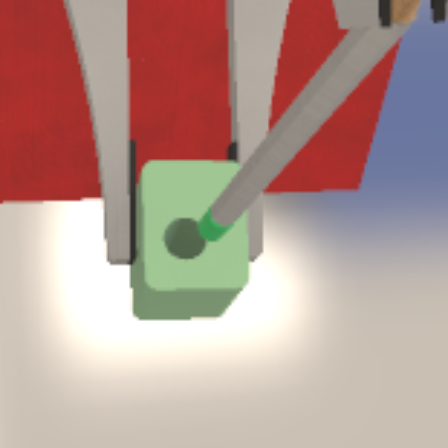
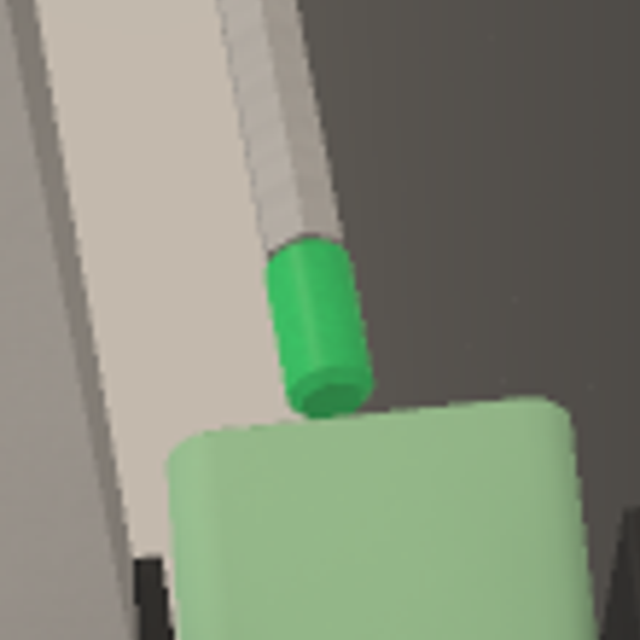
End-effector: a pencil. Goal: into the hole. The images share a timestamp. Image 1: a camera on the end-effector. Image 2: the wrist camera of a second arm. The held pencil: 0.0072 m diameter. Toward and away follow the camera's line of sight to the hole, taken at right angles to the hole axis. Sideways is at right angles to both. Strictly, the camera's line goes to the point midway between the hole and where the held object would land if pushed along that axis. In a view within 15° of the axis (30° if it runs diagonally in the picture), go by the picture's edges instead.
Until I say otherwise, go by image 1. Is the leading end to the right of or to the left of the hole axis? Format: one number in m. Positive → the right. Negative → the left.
0.005
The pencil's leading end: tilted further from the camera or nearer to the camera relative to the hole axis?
Nearer
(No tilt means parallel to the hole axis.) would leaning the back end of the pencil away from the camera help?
no
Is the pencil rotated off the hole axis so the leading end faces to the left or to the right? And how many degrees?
Left, 4°
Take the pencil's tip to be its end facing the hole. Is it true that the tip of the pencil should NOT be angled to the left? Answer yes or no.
yes
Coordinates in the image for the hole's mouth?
[185, 238]
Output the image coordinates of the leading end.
[210, 229]
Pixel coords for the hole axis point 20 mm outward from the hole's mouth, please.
[195, 216]
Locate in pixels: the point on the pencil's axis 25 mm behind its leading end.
[236, 198]
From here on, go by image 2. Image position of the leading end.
[332, 402]
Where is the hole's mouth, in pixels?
[403, 566]
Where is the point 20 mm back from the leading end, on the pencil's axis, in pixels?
[292, 192]
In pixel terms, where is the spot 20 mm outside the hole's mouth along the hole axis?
[381, 343]
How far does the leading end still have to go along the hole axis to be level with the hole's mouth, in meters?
0.016 m
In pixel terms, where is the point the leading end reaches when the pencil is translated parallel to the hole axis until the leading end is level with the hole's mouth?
[349, 585]
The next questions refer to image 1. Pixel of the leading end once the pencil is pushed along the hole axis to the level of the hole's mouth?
[201, 246]
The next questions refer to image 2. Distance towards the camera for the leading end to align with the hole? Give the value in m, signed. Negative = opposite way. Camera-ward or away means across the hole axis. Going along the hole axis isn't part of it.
0.002
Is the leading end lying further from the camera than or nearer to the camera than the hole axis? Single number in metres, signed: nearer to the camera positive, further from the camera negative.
-0.002
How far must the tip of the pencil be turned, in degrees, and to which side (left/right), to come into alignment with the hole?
5 degrees, left
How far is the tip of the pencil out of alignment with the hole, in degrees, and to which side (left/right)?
5 degrees, right
